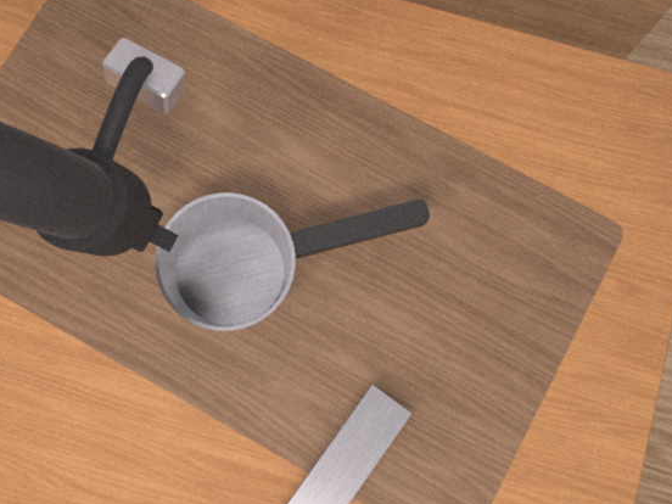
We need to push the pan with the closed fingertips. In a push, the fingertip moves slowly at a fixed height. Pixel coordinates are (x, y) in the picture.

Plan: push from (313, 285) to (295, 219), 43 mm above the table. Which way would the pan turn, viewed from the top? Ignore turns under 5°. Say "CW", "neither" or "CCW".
CCW

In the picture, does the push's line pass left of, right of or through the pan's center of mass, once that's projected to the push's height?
Right of it

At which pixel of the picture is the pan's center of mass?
(238, 265)

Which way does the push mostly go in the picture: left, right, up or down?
up
